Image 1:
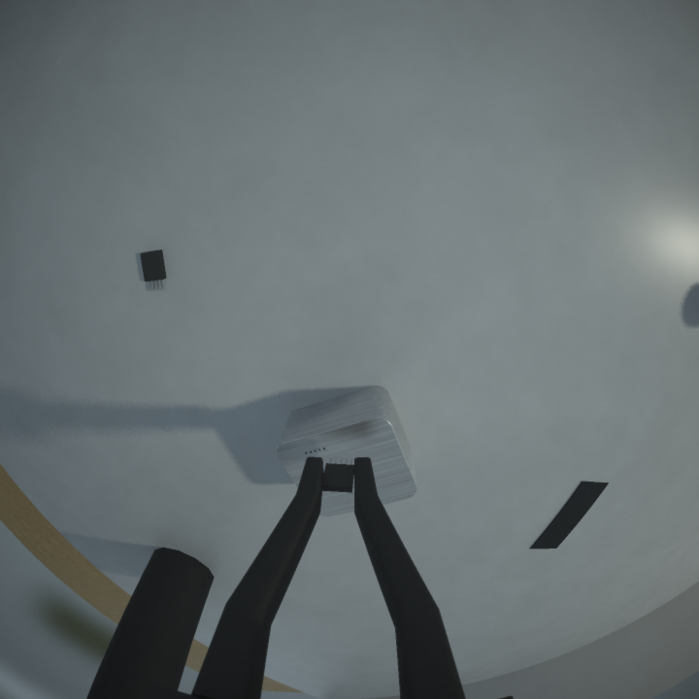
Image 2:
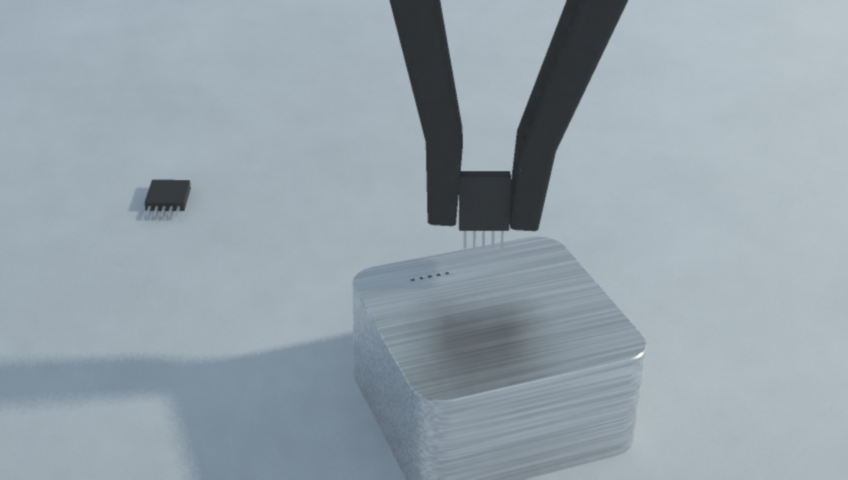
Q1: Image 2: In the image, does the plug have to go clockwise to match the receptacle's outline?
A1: No.

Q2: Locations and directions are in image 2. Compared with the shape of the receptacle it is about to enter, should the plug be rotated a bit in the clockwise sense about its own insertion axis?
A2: No

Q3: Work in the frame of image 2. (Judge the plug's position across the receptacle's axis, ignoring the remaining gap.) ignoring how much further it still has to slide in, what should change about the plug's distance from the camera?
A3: make it closer

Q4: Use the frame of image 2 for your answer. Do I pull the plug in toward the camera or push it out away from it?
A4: Pull it in toward the camera, 3.0 mm.

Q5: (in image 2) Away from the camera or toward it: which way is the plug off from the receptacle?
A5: away

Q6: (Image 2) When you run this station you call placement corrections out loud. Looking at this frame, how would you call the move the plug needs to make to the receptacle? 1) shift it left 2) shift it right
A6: 1

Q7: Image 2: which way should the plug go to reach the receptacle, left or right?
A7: left

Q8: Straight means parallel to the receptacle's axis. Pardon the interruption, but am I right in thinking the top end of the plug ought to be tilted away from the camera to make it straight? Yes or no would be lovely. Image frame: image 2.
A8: No

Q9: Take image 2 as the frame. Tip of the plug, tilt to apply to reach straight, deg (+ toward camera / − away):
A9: -3°
